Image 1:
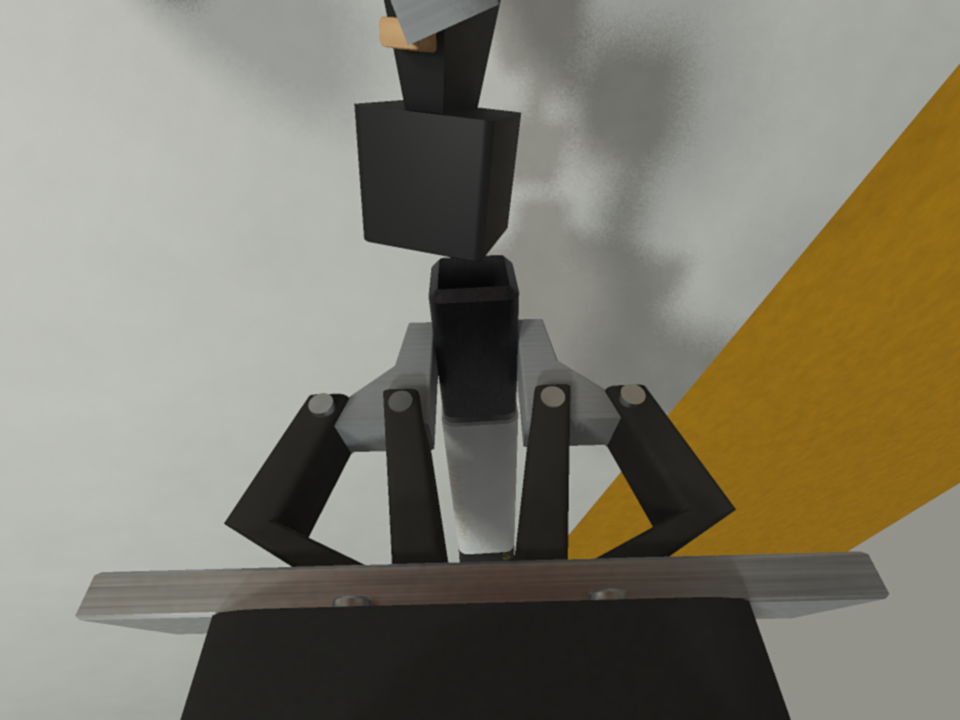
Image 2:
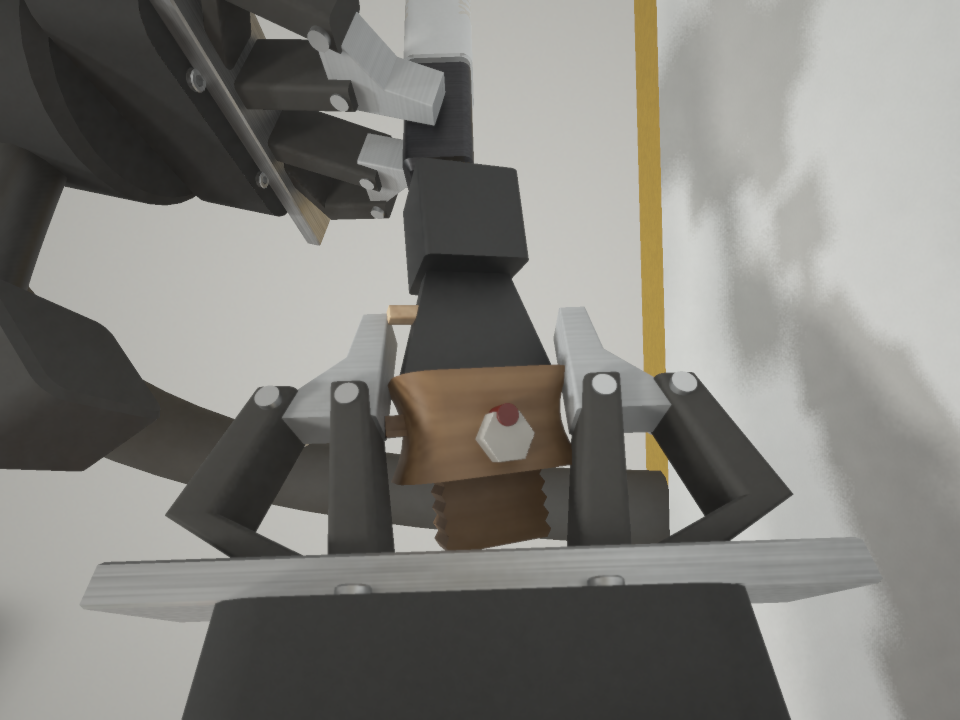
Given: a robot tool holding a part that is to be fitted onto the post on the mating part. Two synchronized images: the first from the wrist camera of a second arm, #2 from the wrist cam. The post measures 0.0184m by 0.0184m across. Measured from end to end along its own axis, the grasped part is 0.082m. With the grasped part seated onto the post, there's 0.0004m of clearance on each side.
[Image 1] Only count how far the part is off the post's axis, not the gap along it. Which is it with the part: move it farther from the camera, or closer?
Move it closer to the camera, 4.7 mm.

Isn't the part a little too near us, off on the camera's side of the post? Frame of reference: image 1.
No

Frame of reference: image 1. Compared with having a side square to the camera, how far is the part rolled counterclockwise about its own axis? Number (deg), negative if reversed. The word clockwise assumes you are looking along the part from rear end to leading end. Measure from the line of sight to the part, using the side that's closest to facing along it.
-19

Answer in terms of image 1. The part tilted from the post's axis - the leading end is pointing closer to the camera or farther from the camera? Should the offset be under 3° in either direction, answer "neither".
Closer

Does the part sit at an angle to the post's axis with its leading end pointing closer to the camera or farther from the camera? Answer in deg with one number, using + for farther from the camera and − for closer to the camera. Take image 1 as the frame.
-4

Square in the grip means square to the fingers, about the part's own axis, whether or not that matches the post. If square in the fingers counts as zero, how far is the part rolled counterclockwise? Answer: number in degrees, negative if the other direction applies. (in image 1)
-19

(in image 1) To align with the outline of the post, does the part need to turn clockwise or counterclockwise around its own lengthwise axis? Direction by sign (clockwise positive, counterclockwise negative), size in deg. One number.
-18

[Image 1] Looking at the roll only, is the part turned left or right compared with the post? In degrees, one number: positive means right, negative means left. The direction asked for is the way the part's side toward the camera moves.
-18

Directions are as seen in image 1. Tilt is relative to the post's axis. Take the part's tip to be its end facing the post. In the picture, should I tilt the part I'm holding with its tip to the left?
No

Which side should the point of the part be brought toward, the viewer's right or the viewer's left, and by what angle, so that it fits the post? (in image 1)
The viewer's right, 7°

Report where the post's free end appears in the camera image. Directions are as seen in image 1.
(472, 271)

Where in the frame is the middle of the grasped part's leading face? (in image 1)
(441, 233)

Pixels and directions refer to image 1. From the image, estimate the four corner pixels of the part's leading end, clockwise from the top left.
(360, 241), (410, 210), (509, 227), (480, 263)

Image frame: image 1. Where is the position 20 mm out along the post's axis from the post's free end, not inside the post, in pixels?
(467, 170)

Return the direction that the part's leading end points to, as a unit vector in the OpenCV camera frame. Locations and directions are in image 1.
[-0.08, 0.82, 0.56]

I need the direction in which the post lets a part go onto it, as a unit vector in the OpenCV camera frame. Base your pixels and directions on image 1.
[0.03, 0.78, 0.62]

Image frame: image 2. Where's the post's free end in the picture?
(440, 188)

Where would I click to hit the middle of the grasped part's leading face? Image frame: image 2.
(456, 193)

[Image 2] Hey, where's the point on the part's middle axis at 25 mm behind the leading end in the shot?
(466, 287)

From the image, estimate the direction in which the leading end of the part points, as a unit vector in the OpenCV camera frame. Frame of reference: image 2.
[-0.10, -0.98, 0.20]

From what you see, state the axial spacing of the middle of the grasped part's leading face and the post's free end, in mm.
6.6

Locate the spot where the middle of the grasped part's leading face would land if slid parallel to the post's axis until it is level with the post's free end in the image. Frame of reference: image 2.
(456, 171)

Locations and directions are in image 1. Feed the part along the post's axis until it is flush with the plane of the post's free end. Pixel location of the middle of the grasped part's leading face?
(443, 262)
